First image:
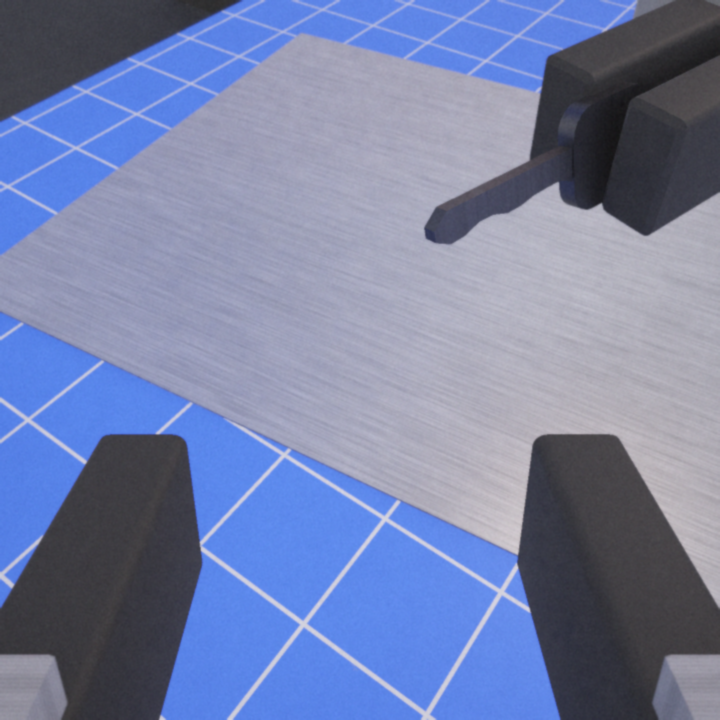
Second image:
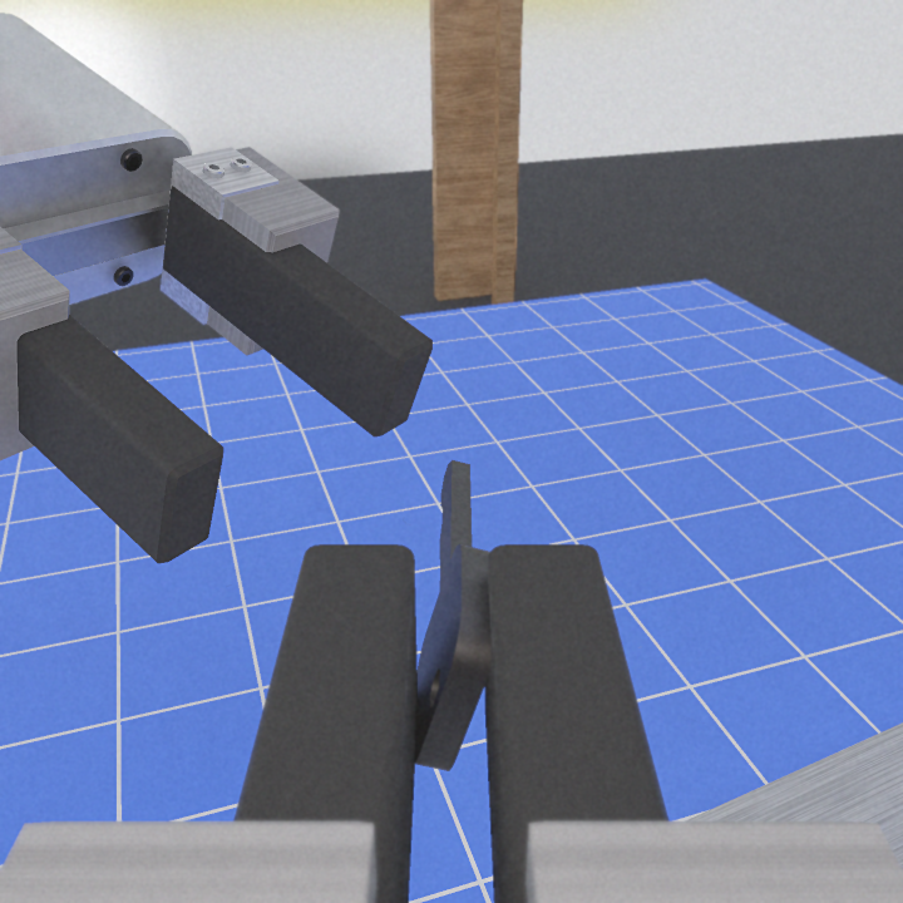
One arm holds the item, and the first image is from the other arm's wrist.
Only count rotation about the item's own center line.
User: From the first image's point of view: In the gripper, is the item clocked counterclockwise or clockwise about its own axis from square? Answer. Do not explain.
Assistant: counterclockwise
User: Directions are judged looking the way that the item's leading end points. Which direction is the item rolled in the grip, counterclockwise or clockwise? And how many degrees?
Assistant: 16° clockwise
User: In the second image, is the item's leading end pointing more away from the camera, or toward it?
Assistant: away
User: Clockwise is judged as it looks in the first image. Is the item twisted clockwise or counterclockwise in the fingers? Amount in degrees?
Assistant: 16° counterclockwise
